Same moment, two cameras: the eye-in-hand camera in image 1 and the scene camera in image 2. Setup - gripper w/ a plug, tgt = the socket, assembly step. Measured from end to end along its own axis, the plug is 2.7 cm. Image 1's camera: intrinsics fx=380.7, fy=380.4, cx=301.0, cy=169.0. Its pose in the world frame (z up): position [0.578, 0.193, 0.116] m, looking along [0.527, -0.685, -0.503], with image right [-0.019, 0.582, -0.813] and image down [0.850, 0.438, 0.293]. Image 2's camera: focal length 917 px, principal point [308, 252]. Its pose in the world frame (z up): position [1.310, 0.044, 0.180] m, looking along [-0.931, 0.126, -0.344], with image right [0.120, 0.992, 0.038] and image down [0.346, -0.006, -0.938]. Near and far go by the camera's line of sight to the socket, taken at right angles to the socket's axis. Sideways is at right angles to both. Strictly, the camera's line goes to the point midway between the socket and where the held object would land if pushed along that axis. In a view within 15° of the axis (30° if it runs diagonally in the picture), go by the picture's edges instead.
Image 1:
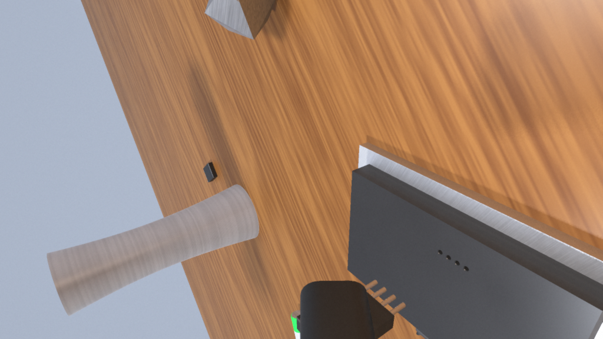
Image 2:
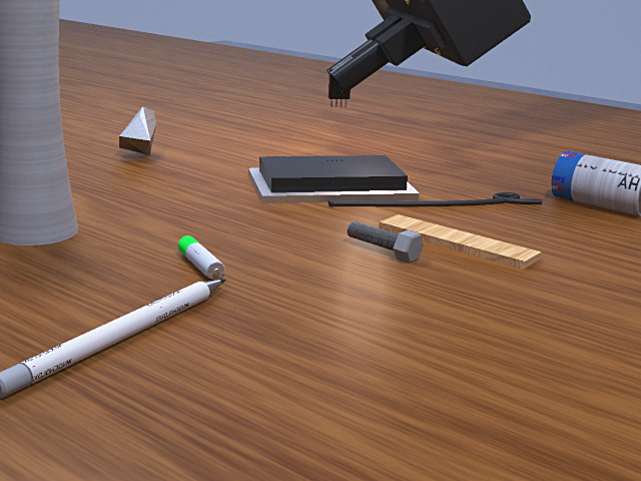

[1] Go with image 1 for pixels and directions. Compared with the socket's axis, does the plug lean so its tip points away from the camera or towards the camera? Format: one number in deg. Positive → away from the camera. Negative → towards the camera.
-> 0

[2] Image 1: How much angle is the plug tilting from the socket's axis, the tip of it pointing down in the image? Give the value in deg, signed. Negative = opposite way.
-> 0

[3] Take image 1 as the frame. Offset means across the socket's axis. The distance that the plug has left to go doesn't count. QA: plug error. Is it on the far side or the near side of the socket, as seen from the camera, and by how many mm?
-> Near side, 10.4 mm

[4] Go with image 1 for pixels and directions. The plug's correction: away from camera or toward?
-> Away from the camera.
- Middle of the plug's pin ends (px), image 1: [389, 292]
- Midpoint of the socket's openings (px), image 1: [452, 260]
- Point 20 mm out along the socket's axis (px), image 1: [414, 285]
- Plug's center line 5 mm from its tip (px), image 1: [376, 301]
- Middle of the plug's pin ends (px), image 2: [338, 107]
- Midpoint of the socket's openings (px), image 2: [334, 160]
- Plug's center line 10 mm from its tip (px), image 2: [339, 93]
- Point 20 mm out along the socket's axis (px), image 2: [336, 133]
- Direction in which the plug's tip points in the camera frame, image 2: [-0.04, 0.94, 0.35]
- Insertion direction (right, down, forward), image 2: [-0.04, 0.94, 0.34]
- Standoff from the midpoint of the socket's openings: 36.7 mm
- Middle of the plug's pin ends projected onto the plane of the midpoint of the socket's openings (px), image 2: [336, 156]
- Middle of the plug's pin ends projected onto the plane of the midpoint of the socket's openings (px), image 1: [466, 242]
